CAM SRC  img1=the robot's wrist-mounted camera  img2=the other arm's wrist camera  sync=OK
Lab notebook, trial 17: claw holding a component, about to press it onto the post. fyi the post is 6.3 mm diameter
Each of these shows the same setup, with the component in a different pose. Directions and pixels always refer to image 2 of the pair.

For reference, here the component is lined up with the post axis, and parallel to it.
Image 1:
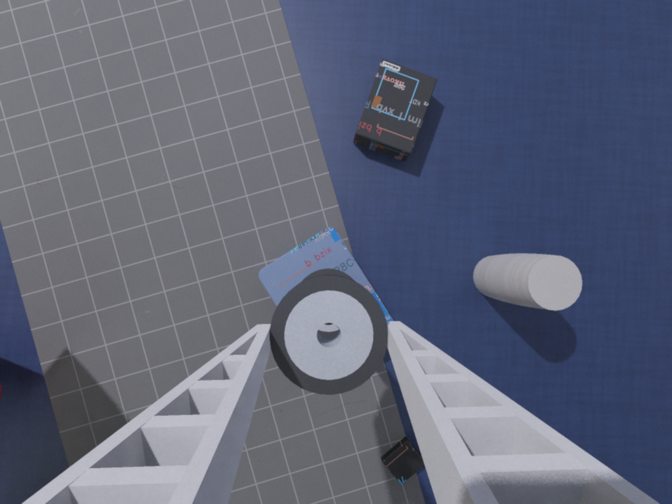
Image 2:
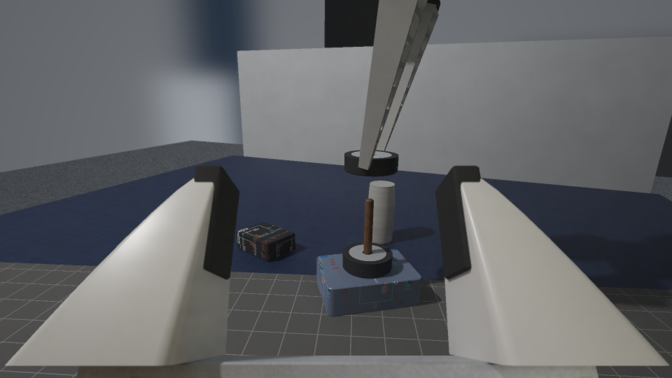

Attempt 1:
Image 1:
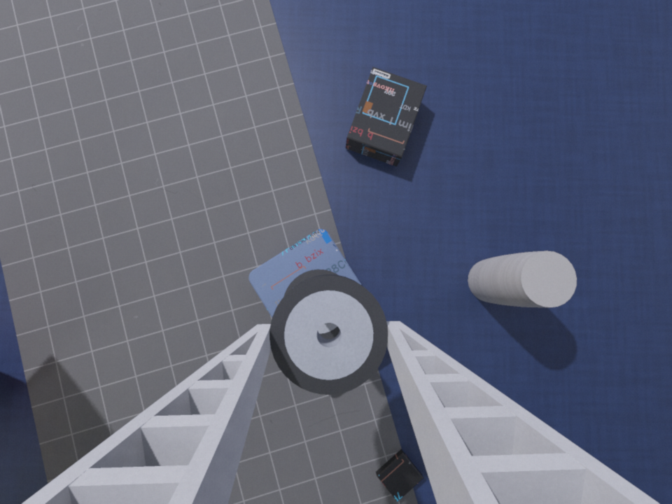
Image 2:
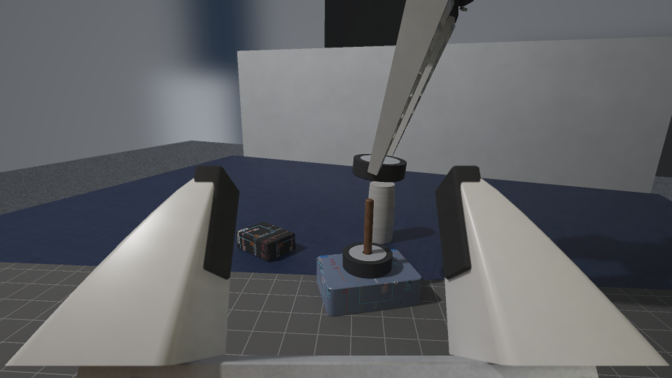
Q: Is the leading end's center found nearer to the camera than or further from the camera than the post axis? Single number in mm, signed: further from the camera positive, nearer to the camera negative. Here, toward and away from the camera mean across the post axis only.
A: 4
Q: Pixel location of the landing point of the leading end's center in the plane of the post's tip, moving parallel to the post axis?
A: (377, 198)
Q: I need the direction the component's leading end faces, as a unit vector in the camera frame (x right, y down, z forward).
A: [-0.08, 0.95, 0.30]
